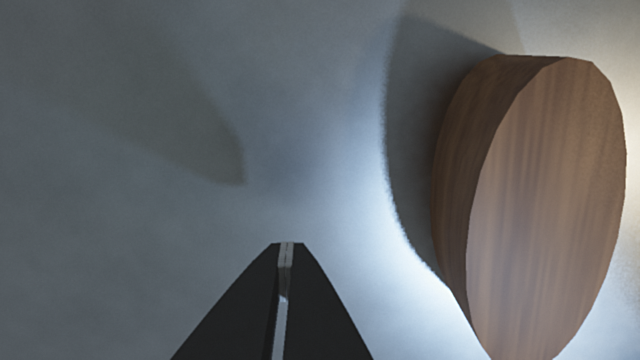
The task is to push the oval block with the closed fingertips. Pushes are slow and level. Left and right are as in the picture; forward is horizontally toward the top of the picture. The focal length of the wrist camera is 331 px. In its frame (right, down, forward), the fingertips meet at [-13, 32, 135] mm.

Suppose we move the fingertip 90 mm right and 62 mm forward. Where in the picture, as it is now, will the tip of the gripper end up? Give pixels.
[545, 102]

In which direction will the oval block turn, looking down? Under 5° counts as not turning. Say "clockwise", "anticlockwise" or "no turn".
clockwise

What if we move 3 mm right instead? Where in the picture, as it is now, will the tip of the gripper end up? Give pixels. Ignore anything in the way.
[296, 258]

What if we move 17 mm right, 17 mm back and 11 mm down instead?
[328, 273]
